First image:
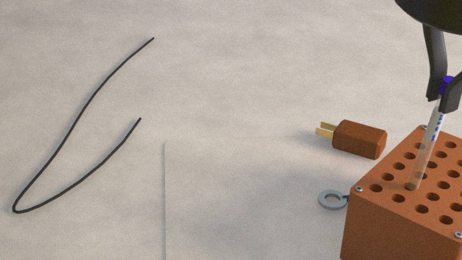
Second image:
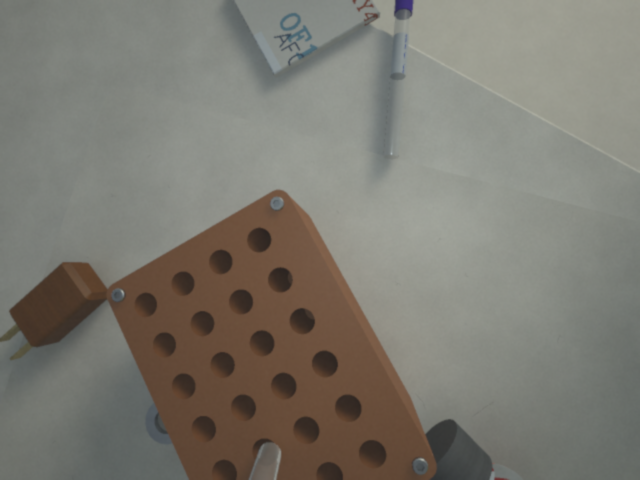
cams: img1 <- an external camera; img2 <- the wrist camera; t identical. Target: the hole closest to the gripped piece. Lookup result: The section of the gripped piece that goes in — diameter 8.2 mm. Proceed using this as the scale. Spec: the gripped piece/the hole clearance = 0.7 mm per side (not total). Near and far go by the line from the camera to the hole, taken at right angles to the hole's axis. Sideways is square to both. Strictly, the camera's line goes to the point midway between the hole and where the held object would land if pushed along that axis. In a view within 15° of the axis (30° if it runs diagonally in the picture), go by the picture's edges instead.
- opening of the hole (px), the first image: (409, 186)
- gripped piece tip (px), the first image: (412, 186)
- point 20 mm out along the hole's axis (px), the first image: (414, 163)
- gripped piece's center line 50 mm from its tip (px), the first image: (432, 131)
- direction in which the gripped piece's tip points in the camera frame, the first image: [-0.10, 0.78, 0.61]
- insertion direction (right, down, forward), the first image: [-0.03, 0.84, 0.54]
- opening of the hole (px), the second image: (265, 452)
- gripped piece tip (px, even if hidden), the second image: (270, 453)
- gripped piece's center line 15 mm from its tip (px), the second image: (264, 474)
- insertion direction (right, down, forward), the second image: [0.13, 0.09, 0.99]
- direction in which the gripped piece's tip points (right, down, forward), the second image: [0.02, 0.13, 0.99]
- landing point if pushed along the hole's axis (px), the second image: (270, 451)
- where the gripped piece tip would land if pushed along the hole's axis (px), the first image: (411, 188)
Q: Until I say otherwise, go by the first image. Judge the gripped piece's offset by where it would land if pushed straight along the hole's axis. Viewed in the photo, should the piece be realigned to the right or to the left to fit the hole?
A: Left
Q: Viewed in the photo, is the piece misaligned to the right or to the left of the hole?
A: Right
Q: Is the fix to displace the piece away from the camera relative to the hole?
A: Yes
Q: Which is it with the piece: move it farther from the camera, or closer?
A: Move it farther from the camera, 1.5 mm.
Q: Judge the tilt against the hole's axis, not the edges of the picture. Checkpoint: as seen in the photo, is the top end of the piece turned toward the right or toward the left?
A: right
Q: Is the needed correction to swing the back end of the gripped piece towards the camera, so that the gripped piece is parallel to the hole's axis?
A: no
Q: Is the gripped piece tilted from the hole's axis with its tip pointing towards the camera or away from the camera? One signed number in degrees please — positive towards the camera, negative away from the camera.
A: -3
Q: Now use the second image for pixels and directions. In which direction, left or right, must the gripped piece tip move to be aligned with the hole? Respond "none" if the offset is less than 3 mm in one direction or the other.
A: none
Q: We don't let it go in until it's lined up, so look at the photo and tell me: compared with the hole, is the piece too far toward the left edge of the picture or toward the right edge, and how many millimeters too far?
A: Toward the right edge, 1.8 mm
